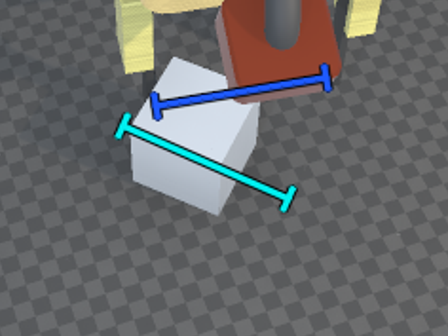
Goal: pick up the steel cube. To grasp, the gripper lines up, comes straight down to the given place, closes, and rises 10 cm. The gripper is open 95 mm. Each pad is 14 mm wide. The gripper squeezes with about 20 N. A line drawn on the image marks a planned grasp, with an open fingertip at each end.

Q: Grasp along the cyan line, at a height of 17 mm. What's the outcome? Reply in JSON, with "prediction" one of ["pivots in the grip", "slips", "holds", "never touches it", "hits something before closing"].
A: {"prediction": "holds"}
